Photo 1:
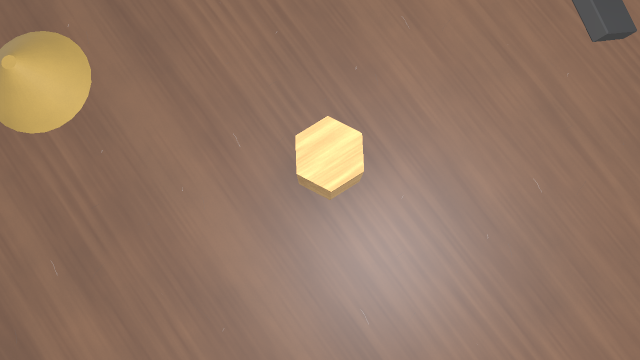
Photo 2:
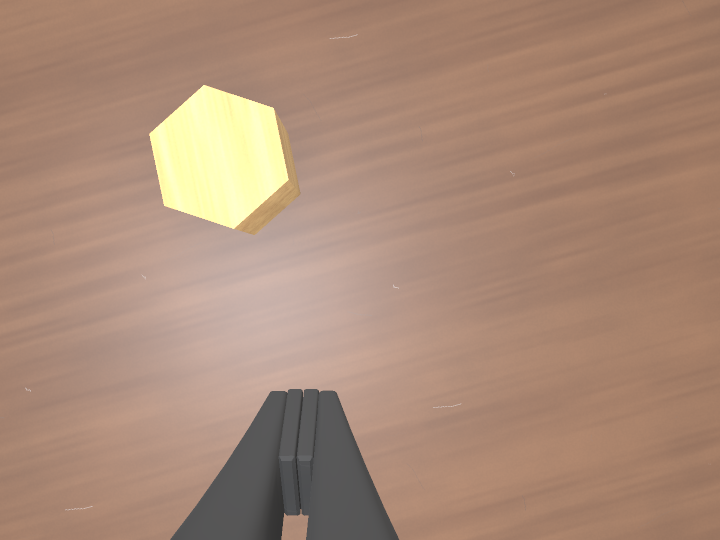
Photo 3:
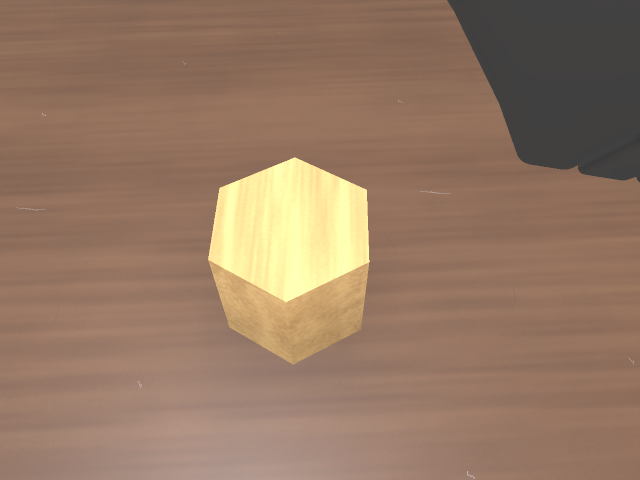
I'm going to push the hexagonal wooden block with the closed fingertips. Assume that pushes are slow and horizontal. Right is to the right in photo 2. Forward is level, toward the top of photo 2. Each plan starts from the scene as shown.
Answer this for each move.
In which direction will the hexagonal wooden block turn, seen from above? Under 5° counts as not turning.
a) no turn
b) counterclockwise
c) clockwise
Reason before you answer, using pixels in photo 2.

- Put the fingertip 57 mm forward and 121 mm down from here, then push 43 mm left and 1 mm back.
Center of mass: (231, 166)
Path: (338, 179) to (217, 181)
Looking along the push, its line passes 7 mm left of the center of mass.
Pushing on the left turns it clockwise.
Answer: c

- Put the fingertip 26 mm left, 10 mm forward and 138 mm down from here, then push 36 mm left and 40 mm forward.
Center of mass: (231, 166)
Path: (271, 306) to (176, 201)
Looking along the push, its line passes 25 mm left of the center of mass.
Pushing on the left turns it clockwise.
Answer: c

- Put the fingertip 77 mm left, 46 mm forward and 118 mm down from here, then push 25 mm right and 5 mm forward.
Center of mass: (231, 166)
Path: (117, 210) to (188, 195)
Looking along the push, its line passes 9 mm right of the center of mass.
Pushing on the right turns it counterclockwise.
Answer: b

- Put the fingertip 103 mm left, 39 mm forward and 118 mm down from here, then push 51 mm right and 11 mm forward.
Center of mass: (231, 166)
Path: (44, 229) to (188, 199)
Looking along the push, its line passes 11 mm right of the center of mass.
Pushing on the right turns it counterclockwise.
Answer: b

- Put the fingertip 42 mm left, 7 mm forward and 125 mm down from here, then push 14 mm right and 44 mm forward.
Center of mass: (231, 166)
Path: (220, 318) to (259, 198)
Looking along the push, its line passes 15 mm right of the center of mass.
Pushing on the right turns it counterclockwise.
Answer: b

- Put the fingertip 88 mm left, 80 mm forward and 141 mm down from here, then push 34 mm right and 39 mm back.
Center of mass: (231, 166)
Path: (111, 126) to (199, 225)
Looking along the push, its line passes 25 mm right of the center of mass.
Pushing on the right turns it counterclockwise.
Answer: b
